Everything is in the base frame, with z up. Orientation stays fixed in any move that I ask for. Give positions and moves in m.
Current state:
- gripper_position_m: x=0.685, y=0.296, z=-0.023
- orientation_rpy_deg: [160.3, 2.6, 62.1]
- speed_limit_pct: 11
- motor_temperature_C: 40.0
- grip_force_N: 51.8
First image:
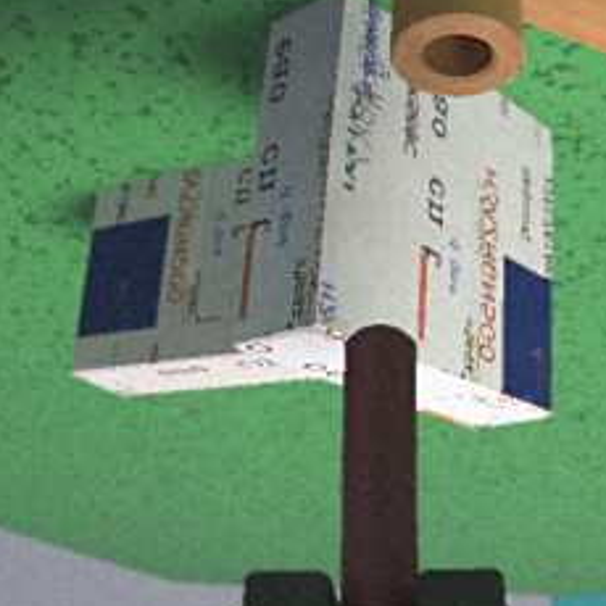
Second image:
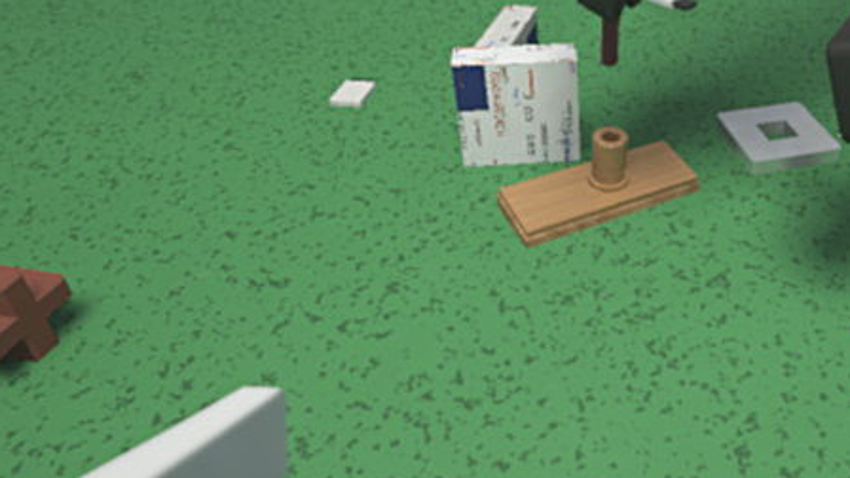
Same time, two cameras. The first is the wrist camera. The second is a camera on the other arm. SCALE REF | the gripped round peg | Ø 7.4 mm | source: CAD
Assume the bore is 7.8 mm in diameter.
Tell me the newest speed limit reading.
11%
